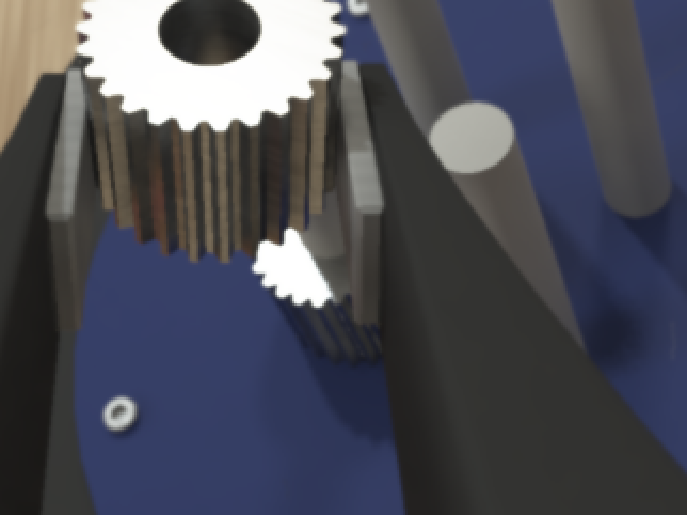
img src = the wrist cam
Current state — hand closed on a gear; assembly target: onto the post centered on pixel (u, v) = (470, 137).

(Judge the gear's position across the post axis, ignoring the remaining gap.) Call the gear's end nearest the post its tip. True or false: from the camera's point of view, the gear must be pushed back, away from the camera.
True
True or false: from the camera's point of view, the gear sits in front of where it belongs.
True
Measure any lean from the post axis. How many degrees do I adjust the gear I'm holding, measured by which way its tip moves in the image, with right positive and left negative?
17.7°
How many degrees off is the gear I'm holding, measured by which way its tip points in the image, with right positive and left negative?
-17.7°
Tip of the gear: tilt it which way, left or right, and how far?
17.7° to the right
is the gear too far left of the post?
yes
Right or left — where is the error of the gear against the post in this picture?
Left
